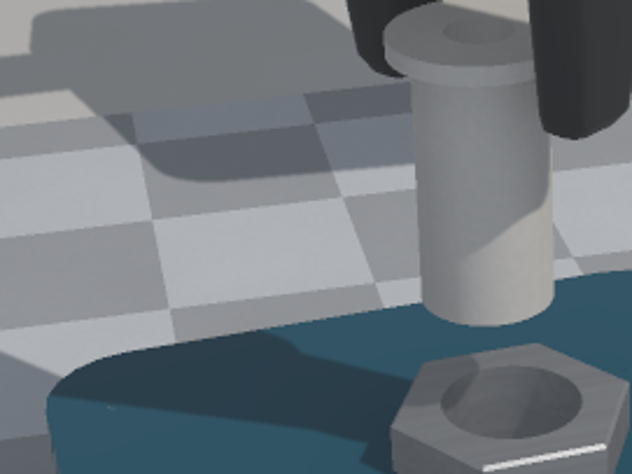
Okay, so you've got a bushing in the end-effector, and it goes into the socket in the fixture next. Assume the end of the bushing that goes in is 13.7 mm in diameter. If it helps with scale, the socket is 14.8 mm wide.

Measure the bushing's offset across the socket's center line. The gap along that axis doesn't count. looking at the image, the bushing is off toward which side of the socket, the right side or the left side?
the left side
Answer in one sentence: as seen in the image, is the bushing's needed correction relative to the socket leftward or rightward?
Its needed correction is rightward.
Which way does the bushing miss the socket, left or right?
left
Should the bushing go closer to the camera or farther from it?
Closer
